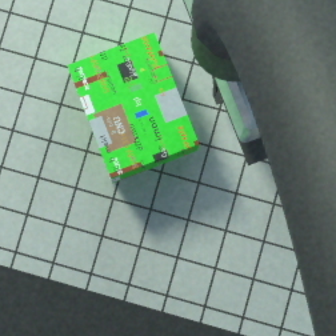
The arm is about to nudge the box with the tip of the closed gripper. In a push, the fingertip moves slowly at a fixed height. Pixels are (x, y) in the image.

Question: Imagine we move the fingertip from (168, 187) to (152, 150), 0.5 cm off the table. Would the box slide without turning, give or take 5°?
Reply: Yes
